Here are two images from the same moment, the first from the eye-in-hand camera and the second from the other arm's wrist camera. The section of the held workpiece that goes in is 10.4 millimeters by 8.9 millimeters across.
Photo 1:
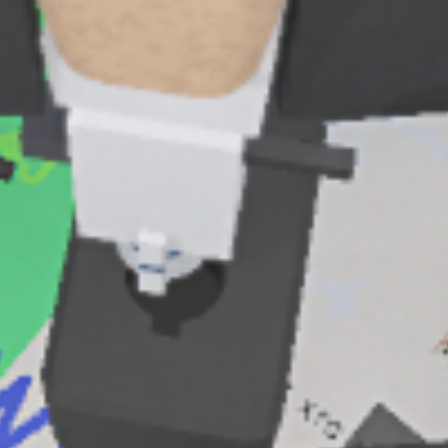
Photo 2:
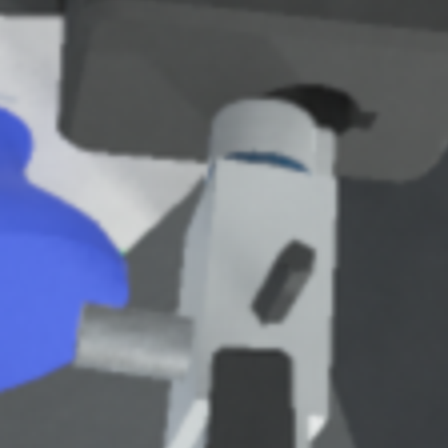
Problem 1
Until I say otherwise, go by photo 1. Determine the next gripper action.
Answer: Swing the held workpiece's back end 5 degrees to the near side, pivoting on its tip. Move the held workpiece 1.3 mm right and 3.4 mm to the near side. Then push it straight in.
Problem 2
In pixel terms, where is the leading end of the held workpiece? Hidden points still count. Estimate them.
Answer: (163, 238)
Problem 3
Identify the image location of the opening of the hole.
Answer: (175, 274)
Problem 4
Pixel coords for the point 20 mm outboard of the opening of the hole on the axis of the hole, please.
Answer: (179, 193)
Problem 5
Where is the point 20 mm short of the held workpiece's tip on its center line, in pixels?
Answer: (163, 134)
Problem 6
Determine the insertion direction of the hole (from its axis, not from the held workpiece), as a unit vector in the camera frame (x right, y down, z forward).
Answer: [0.01, 0.36, 0.93]
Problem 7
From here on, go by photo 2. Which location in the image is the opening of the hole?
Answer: (304, 114)
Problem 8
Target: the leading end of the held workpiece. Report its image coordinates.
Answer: (264, 126)
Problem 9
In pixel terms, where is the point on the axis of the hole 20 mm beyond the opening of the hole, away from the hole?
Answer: (315, 329)
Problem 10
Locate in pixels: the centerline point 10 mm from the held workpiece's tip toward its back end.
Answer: (256, 229)
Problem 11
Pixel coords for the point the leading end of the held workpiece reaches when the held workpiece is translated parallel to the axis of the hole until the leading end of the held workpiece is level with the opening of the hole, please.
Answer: (264, 121)
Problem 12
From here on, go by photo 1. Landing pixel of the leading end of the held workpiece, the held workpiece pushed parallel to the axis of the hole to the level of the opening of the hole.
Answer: (163, 239)
